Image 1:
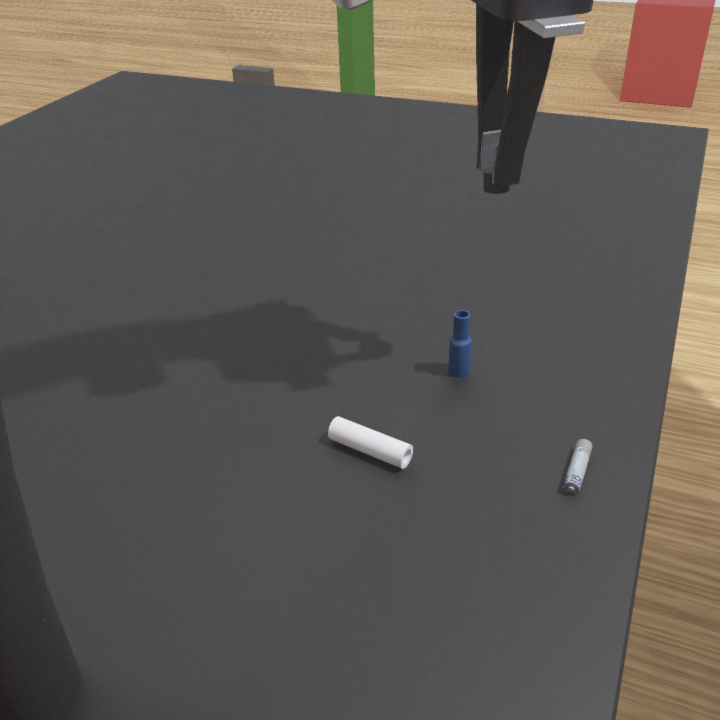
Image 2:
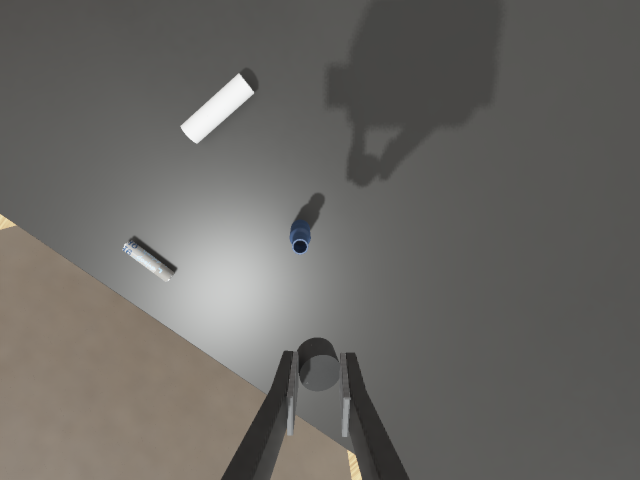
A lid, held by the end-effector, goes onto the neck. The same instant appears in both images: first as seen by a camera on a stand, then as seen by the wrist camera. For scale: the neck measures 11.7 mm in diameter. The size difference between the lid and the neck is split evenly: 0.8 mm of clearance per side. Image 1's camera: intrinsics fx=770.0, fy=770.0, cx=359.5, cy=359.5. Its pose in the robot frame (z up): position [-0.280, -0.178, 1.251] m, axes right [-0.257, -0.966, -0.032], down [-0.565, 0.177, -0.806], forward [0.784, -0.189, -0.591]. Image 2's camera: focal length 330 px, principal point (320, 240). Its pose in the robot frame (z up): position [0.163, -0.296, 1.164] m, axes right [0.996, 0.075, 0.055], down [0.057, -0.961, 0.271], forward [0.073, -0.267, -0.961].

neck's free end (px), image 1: (462, 314)
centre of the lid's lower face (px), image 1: (496, 189)
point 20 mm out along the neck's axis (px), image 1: (463, 290)
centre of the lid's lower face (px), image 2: (315, 354)
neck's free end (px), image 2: (300, 246)
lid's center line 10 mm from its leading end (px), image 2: (319, 368)
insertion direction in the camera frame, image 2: [-0.05, -0.27, 0.96]
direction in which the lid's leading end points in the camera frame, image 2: [-0.18, -0.27, 0.94]
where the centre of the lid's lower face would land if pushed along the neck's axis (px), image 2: (310, 279)
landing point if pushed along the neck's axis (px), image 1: (488, 302)
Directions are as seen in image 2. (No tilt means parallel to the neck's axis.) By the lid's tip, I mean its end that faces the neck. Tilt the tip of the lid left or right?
Right
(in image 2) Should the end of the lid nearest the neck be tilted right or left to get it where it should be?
right
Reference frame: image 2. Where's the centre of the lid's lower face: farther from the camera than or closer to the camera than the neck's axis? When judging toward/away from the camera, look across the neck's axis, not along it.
farther
